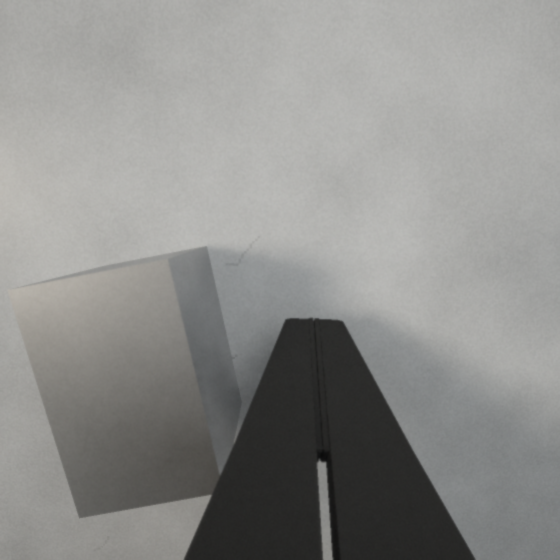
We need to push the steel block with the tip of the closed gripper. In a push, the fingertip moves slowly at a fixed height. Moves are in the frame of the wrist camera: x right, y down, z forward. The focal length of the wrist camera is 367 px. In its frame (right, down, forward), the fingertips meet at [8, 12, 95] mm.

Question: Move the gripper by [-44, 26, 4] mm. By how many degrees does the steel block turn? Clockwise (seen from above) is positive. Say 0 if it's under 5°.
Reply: 58

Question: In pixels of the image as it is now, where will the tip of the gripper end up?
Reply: [147, 418]

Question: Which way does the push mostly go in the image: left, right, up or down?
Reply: left

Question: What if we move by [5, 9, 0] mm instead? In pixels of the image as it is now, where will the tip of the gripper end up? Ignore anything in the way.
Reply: [330, 361]

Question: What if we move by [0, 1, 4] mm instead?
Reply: [311, 326]
